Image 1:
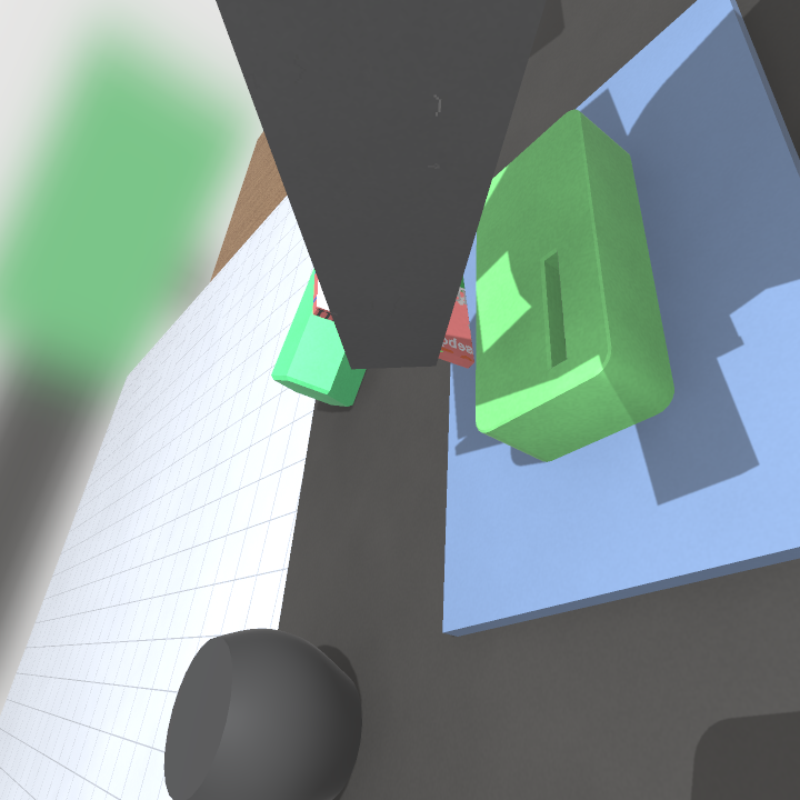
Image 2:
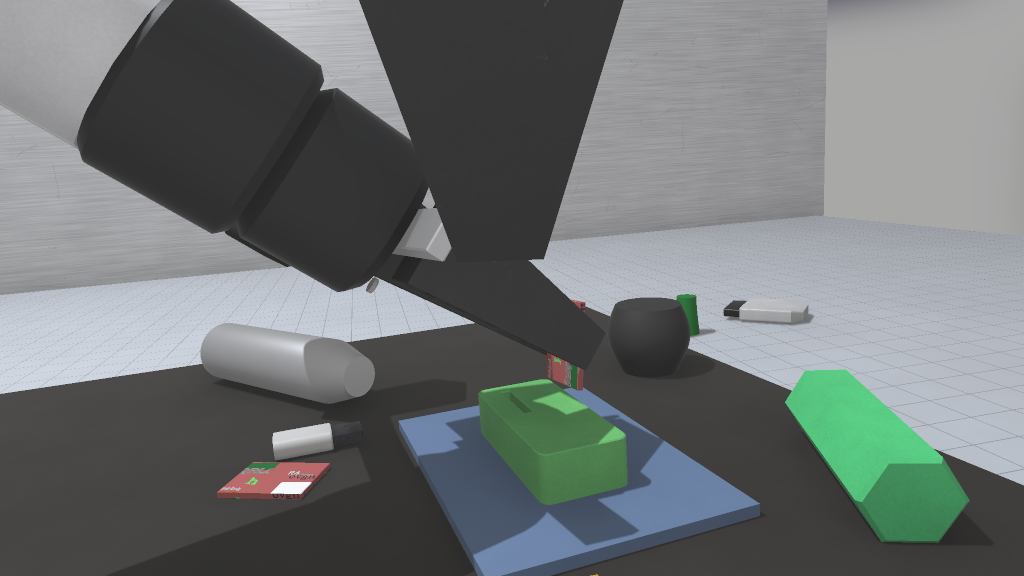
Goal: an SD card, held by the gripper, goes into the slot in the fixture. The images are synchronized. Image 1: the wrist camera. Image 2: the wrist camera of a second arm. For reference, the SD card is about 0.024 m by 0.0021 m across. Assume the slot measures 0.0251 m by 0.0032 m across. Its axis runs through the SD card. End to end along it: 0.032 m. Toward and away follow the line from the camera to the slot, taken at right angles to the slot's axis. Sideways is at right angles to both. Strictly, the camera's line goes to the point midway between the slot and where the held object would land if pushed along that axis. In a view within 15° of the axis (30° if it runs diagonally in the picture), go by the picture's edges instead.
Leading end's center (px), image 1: (465,318)
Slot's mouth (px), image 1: (552,305)
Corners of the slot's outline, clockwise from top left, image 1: (542,259), (555,250), (564,358), (549,366)
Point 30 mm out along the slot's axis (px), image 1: (421,221)
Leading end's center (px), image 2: (563,383)
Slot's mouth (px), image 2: (516,400)
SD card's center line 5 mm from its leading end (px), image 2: (564,370)
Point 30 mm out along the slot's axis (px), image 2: (511,323)
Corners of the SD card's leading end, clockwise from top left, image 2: (546,377), (550,376), (582,390), (577,390)
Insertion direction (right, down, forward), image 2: [0.07, 0.98, 0.19]
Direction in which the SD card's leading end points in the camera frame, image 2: [-0.02, 1.00, 0.09]
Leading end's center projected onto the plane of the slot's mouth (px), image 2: (564,396)
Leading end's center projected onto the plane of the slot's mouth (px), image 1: (485,329)
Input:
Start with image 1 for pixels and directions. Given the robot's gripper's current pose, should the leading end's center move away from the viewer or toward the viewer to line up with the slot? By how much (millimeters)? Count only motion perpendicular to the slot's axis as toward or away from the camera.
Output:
14.9 mm toward
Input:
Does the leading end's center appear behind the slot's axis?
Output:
Yes
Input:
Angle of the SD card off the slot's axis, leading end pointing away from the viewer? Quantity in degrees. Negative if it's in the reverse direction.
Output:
-1
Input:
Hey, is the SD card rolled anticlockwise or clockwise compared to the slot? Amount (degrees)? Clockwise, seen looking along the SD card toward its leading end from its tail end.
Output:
5° anticlockwise
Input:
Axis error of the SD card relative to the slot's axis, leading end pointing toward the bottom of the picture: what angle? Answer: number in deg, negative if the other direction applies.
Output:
-8
